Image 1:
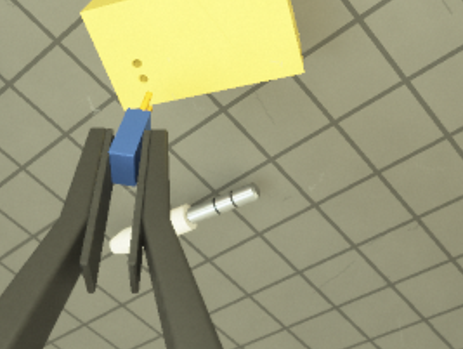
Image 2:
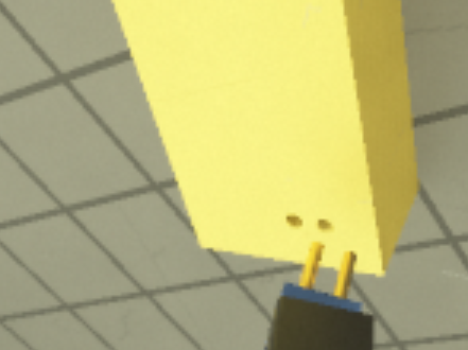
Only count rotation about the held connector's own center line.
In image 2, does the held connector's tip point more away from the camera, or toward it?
Away
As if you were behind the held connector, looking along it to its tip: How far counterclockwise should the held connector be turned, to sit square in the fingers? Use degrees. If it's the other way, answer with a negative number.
0
